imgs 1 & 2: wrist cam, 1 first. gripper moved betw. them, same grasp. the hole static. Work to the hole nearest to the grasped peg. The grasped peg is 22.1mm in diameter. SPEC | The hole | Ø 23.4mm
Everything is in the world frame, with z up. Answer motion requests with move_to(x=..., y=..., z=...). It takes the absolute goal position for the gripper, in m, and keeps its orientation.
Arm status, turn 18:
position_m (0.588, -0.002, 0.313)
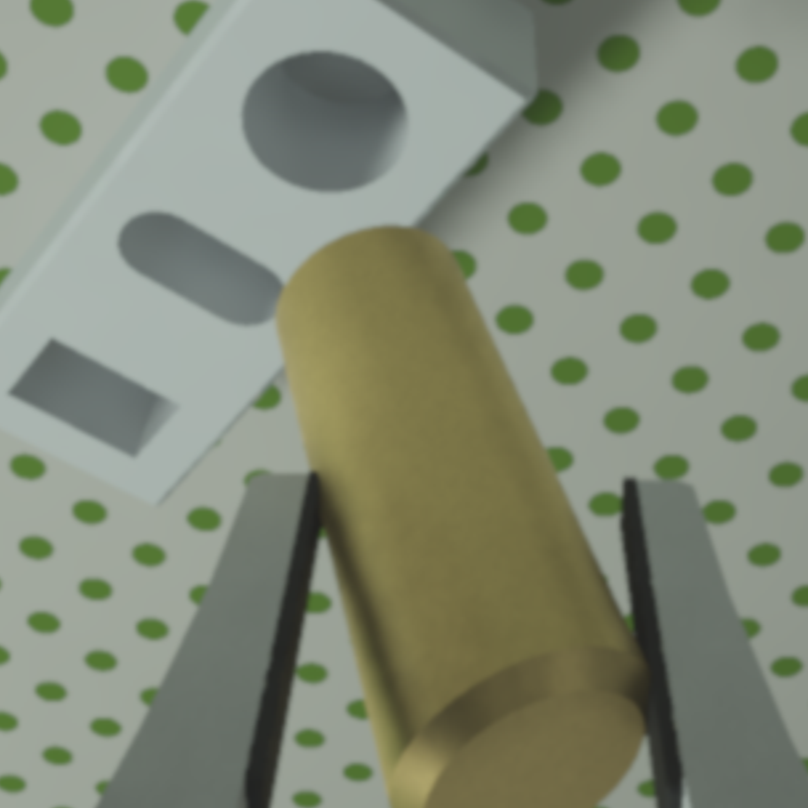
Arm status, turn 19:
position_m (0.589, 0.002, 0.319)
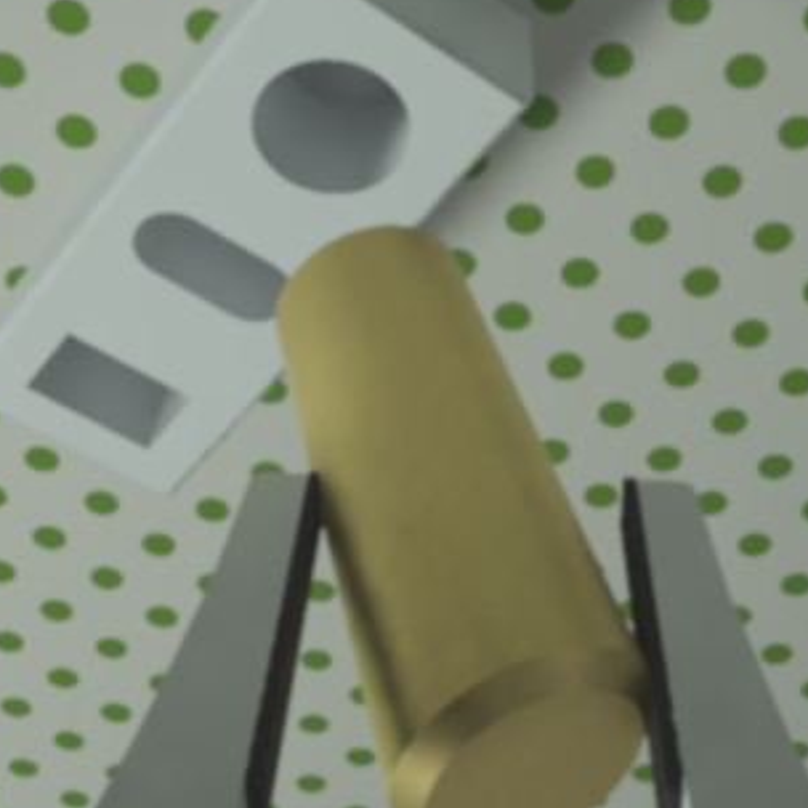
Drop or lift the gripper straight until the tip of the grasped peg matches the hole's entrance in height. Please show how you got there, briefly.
Now at (0.589, 0.002, 0.319)
Move by (0.000, 0.000, -0.035)
x: 0.589 + 0.000 = 0.589
y: 0.002 + 0.000 = 0.002
z: 0.319 - 0.035 = 0.284
Final answer: move_to(x=0.589, y=0.002, z=0.284)
